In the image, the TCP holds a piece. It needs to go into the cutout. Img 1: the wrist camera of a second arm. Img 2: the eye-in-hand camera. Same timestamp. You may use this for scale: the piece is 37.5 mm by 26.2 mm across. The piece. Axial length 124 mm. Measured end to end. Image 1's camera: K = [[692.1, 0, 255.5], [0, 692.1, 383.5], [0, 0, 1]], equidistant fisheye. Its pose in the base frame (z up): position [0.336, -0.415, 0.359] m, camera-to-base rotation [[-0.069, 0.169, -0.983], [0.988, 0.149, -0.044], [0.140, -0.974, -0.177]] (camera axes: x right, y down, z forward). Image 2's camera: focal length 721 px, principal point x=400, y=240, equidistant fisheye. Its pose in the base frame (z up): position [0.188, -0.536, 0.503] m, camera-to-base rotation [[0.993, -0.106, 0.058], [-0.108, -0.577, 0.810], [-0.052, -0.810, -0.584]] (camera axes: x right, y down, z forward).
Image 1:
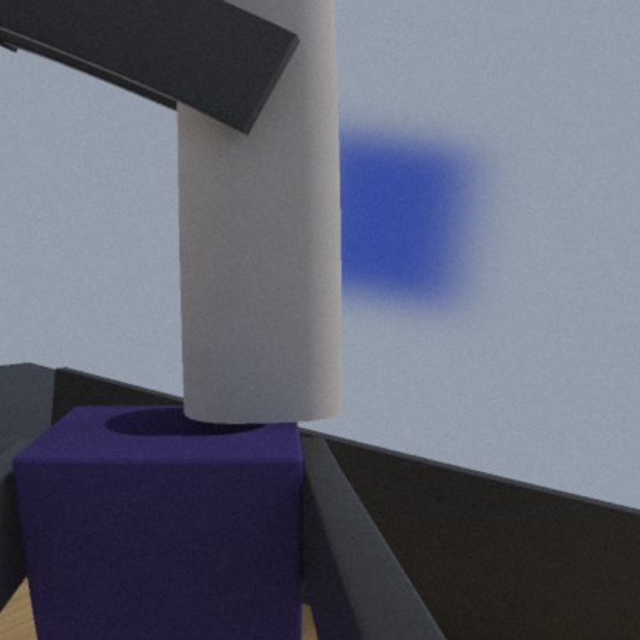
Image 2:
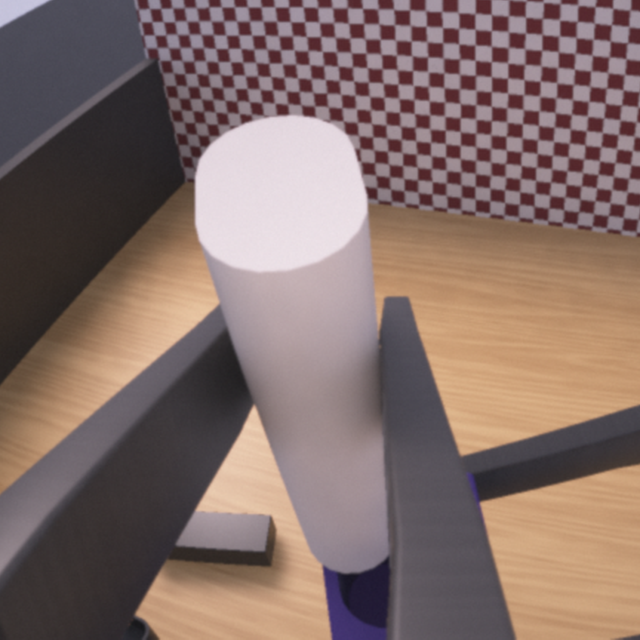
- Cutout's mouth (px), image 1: x=186, y=420
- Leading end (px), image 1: x=262, y=410
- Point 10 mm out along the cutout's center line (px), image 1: x=185, y=377
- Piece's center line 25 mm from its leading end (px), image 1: x=261, y=305
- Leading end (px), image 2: x=347, y=513
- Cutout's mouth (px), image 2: x=384, y=564
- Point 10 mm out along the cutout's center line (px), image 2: x=382, y=552
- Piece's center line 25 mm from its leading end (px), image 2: x=338, y=476
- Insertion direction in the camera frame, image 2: [0.02, 0.71, 0.70]
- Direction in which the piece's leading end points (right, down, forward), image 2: [0.03, 0.71, 0.70]
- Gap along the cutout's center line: 0.3 mm
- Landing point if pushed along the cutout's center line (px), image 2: x=347, y=514
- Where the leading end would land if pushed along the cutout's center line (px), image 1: x=262, y=412
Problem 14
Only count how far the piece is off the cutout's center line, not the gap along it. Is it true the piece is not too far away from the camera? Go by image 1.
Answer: No
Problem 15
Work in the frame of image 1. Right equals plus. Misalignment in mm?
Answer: 17.8 mm
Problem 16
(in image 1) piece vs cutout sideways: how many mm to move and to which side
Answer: 17.8 mm, left
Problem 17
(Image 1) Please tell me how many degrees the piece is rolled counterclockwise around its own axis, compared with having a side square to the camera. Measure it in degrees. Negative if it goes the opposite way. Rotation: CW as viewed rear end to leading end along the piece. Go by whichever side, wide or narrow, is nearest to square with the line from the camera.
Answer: +2
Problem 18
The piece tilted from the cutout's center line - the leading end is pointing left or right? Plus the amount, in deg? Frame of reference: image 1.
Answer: 0°
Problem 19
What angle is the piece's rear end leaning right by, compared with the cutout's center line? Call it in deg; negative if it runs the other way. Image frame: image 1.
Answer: 0
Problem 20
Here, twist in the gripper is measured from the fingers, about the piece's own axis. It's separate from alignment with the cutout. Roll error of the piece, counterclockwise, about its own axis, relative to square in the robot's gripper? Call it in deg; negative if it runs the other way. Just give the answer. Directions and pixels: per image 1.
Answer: +13
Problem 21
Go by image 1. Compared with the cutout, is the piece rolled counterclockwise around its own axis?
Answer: Yes
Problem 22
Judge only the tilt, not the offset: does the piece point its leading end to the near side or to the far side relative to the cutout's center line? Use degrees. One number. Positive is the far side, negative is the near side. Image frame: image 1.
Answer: -1
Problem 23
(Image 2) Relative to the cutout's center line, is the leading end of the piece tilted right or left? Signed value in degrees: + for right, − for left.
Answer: +1
